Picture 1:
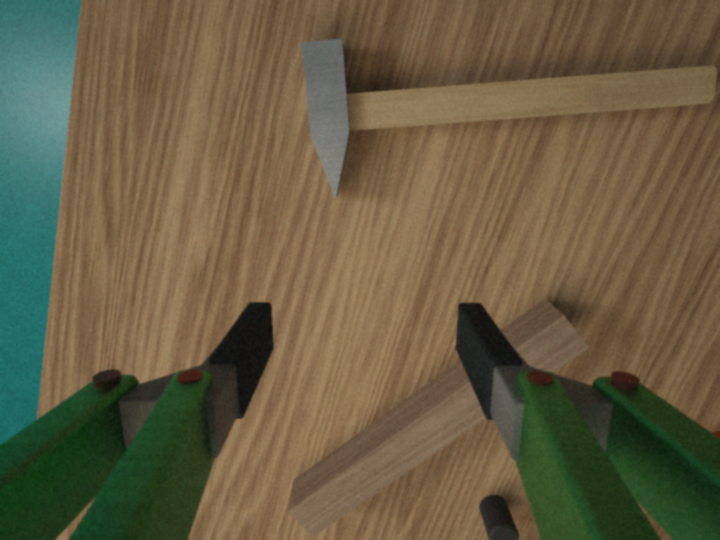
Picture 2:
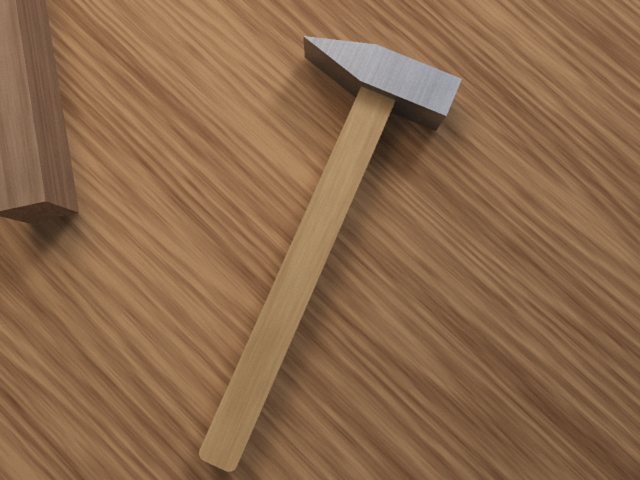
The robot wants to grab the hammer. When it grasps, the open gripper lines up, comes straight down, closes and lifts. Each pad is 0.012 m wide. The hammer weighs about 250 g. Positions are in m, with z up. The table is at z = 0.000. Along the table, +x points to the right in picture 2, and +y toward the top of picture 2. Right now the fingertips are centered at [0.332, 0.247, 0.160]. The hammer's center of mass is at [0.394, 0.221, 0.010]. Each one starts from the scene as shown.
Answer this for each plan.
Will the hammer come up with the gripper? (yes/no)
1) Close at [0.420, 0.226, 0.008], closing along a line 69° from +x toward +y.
yes
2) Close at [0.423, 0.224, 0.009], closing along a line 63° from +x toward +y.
yes
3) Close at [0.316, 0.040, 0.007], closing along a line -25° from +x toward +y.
no
